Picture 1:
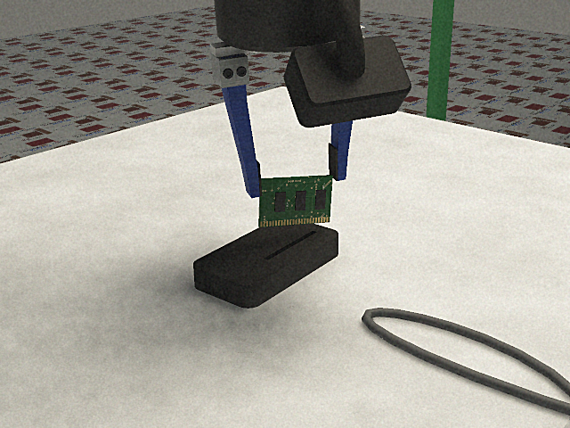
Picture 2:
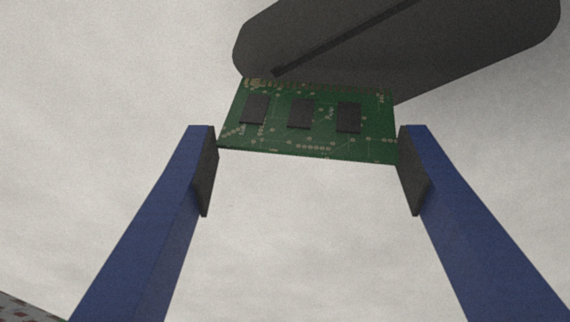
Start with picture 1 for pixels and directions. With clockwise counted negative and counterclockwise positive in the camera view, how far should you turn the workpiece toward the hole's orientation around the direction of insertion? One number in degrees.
+32°

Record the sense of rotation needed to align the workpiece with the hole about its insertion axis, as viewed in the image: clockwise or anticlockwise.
anticlockwise

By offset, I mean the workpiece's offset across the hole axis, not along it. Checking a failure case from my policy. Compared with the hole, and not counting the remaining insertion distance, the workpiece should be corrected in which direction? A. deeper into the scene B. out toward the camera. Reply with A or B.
B

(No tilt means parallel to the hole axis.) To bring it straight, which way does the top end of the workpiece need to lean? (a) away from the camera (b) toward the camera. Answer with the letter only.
b

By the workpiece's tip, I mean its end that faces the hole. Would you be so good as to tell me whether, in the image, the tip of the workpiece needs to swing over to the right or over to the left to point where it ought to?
It needs to swing 3° over to the right.

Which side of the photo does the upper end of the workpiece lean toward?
The right.

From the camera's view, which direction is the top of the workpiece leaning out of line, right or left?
Right

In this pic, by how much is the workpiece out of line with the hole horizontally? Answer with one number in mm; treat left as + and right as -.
-2 mm
